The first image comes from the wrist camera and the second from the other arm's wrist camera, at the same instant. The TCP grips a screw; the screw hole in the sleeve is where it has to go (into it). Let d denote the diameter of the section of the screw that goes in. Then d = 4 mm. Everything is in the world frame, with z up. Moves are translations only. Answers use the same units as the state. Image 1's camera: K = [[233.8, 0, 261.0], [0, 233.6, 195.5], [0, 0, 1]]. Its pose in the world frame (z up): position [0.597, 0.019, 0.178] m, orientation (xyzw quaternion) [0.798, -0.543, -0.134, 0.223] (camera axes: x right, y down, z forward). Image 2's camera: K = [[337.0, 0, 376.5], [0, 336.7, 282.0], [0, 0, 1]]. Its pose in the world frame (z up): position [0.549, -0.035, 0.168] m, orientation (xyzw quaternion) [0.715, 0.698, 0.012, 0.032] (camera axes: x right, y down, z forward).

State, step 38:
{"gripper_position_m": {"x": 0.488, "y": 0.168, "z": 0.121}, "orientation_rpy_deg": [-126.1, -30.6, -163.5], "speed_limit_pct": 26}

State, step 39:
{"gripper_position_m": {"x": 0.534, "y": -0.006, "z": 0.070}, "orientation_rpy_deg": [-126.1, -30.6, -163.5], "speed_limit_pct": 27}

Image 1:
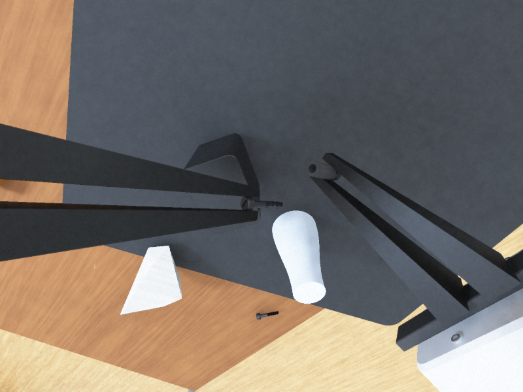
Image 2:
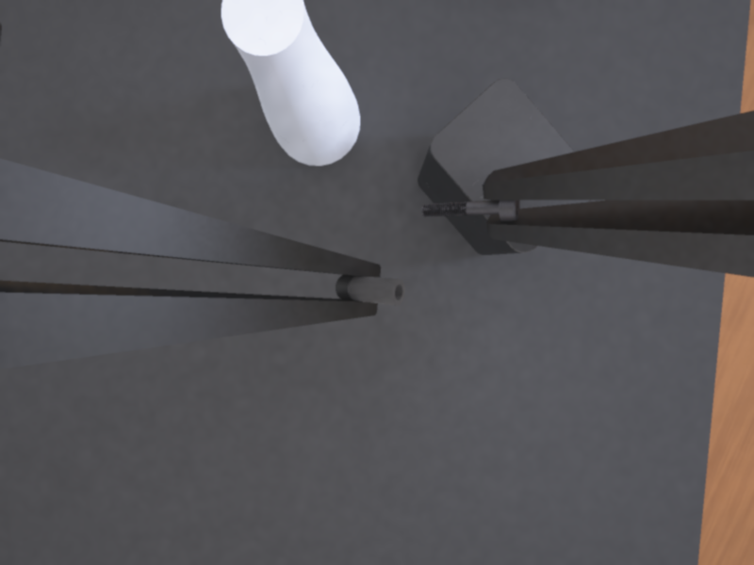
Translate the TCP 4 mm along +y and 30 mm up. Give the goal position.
{"x": 0.534, "y": -0.002, "z": 0.100}
